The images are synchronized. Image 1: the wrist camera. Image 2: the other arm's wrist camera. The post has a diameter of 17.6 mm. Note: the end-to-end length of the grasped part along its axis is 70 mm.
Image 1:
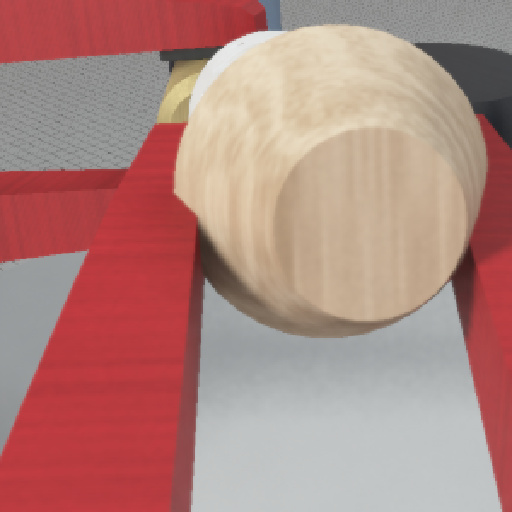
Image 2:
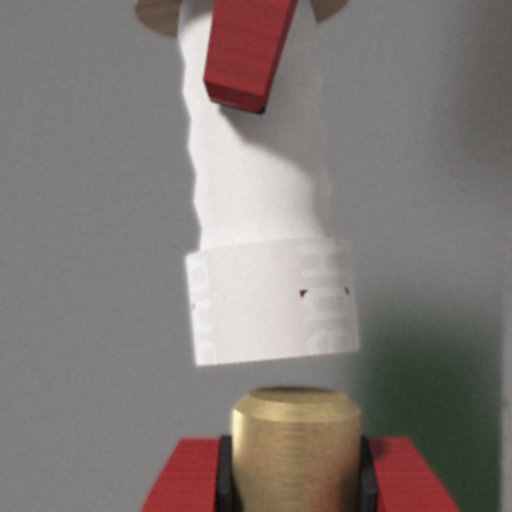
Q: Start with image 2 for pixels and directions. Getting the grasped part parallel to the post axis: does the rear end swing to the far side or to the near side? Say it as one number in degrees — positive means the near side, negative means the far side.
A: +7
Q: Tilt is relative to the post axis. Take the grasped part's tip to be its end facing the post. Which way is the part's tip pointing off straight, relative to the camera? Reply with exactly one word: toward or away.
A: toward
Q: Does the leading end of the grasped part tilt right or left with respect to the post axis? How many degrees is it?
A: Right, 7°
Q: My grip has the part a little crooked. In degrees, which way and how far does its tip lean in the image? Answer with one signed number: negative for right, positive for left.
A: -7°
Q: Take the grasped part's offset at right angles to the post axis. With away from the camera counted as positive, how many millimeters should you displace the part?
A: -8.6 mm
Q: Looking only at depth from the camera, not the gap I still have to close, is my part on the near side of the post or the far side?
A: It's on the far side.
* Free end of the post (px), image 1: (215, 132)
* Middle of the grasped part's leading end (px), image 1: (273, 114)
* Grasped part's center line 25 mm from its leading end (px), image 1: (297, 142)
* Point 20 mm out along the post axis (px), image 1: (209, 176)
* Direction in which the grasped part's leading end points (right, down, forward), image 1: [-0.13, -0.09, 0.99]
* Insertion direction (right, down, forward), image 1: [-0.02, -0.23, 0.97]
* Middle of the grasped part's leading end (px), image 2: (278, 359)
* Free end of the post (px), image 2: (297, 394)
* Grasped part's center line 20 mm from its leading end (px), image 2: (265, 222)
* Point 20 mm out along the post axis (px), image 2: (303, 247)
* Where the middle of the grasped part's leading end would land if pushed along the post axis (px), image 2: (277, 383)
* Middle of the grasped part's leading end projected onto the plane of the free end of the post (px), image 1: (273, 108)
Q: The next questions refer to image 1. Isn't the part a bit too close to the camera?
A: Yes
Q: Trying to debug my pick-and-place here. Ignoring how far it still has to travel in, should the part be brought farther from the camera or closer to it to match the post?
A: Farther
